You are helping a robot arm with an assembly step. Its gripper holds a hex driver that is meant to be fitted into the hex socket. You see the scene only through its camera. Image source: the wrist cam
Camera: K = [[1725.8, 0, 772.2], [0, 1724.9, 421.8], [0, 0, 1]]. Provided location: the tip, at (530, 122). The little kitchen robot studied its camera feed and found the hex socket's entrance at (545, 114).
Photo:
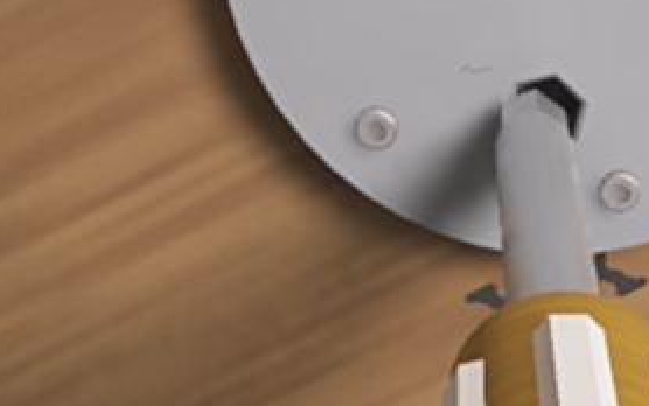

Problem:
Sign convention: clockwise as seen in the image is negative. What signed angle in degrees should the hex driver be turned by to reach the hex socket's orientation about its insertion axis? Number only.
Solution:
-7
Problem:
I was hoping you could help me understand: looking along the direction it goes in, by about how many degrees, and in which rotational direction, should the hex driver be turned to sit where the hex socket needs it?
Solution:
7° clockwise
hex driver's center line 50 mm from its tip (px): (550, 282)
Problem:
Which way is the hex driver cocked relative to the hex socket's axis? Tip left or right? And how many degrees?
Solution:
left, 4 deg
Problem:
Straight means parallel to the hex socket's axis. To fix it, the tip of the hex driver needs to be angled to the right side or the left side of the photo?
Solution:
It needs to be angled to the right side.
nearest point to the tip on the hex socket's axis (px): (544, 120)
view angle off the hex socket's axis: 18 deg
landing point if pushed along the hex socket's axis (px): (531, 116)
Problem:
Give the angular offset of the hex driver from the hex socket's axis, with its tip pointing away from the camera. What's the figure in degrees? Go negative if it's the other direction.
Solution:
2
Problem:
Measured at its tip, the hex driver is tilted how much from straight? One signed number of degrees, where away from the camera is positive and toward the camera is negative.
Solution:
+2°
